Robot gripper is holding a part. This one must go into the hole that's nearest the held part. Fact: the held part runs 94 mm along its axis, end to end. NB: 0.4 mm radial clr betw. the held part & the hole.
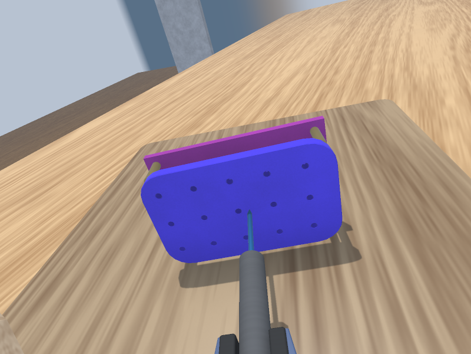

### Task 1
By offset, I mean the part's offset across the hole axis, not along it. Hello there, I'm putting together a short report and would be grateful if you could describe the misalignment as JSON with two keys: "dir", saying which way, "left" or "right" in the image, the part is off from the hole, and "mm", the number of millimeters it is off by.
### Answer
{"dir": "right", "mm": 6.0}
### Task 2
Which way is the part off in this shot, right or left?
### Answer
It's off to the right.
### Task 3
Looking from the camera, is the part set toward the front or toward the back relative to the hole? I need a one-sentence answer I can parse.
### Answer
It is set toward the front.
